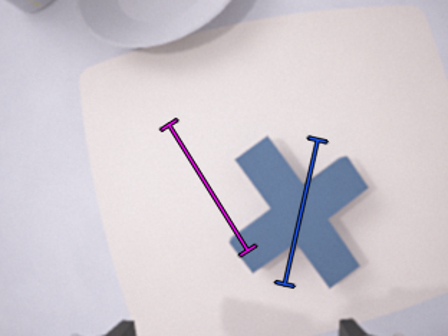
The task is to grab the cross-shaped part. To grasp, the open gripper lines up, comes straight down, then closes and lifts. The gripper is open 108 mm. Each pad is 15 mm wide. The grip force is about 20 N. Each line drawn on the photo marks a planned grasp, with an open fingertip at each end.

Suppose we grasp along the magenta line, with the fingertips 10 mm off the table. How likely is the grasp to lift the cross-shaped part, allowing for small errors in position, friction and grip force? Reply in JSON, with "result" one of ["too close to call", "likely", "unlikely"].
{"result": "unlikely"}
